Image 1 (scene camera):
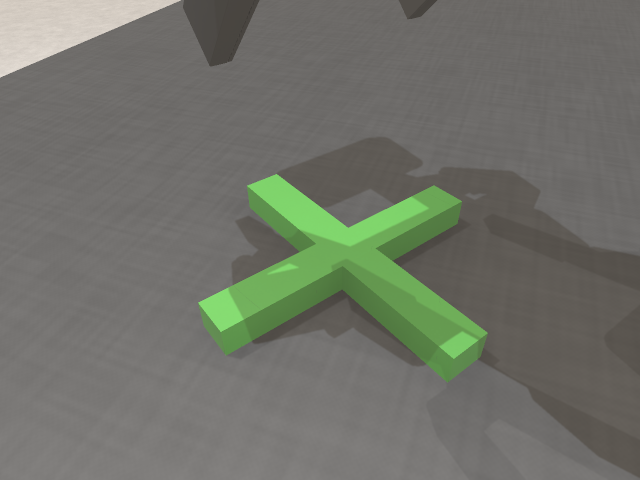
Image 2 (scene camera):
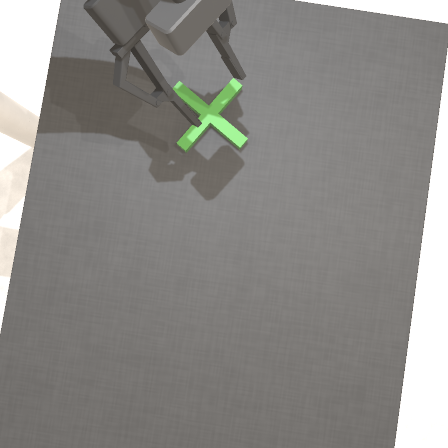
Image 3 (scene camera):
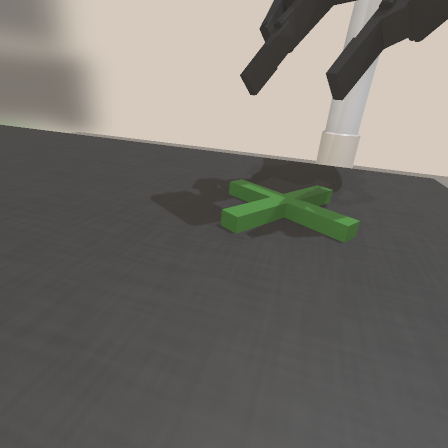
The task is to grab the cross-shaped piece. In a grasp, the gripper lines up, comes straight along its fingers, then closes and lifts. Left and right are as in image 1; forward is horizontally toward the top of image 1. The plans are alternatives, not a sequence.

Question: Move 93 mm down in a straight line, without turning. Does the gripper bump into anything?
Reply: Yes.

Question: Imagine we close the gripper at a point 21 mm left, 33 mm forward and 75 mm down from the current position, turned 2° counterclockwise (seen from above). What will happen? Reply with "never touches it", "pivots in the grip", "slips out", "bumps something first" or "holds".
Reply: holds

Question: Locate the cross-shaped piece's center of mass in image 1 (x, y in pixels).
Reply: [345, 257]

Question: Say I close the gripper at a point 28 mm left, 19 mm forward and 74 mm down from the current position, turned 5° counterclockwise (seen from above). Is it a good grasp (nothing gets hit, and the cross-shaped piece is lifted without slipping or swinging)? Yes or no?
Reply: Yes

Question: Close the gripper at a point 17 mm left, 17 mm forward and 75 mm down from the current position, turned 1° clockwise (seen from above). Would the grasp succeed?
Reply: Yes.

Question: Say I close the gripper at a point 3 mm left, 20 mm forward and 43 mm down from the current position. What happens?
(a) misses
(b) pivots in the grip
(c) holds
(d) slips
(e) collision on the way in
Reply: a

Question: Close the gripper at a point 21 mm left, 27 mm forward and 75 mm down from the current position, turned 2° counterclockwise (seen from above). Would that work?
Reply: Yes

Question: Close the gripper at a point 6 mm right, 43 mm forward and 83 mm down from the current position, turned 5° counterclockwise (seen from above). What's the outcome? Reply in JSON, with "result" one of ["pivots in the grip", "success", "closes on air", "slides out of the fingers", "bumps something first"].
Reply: {"result": "bumps something first"}

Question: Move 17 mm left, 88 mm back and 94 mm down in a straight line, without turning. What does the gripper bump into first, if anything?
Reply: The table

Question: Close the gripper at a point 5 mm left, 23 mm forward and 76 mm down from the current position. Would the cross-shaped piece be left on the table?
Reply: No.

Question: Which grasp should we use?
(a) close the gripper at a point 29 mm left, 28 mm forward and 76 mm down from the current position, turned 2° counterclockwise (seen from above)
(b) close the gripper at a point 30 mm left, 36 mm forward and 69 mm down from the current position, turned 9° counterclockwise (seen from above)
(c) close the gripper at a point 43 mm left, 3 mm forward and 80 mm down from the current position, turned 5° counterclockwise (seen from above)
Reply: (a)
